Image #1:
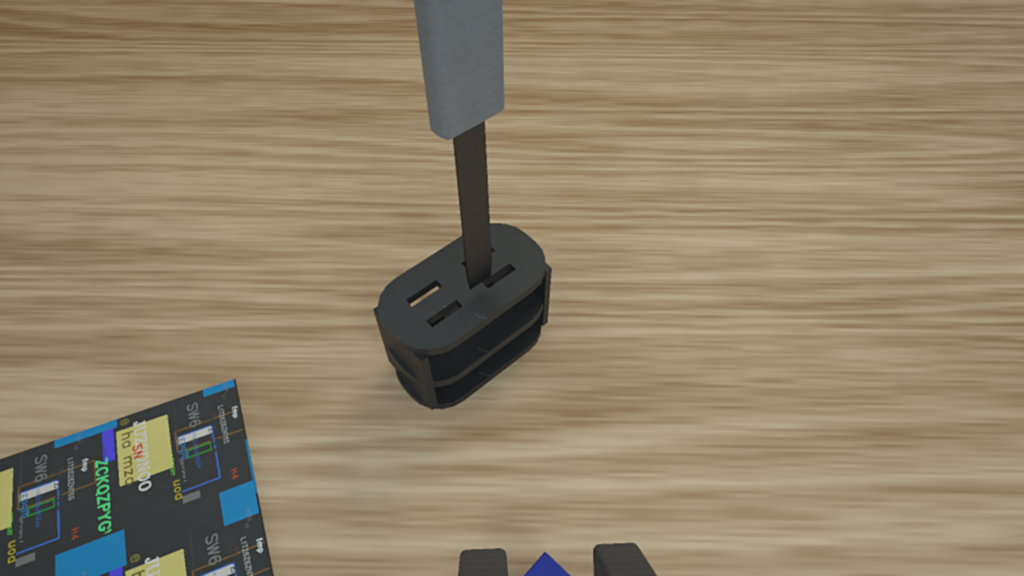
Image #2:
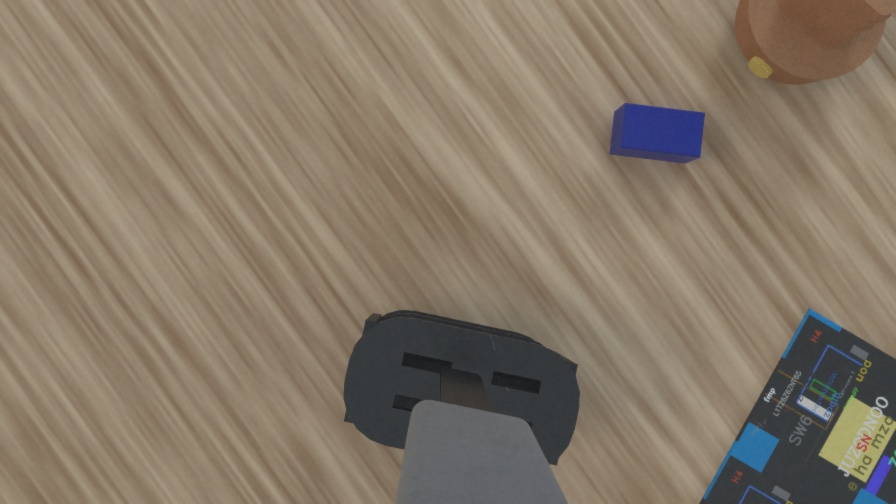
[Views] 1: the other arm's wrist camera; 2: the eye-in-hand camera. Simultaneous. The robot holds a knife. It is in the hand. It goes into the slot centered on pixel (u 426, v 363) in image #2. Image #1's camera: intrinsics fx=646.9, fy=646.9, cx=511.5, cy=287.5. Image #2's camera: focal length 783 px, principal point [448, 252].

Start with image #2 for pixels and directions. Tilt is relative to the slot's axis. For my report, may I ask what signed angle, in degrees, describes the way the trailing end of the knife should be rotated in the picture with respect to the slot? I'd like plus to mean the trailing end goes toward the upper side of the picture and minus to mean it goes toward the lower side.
+1.7°

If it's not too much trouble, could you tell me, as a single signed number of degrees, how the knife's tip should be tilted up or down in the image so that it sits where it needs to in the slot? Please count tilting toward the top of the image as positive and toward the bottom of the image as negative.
-1.7°

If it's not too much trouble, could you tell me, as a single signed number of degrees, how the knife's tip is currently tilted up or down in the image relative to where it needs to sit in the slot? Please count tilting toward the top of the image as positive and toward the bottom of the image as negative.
+1.7°

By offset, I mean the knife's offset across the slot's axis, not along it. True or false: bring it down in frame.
False

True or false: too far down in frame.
True

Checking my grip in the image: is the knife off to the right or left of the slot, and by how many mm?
Right, 9.4 mm

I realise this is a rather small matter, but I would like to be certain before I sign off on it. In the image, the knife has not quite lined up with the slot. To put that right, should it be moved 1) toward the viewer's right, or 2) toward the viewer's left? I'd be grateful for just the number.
2

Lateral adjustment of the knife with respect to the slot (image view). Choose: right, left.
Left

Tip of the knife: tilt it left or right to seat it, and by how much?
Left by 1.5°
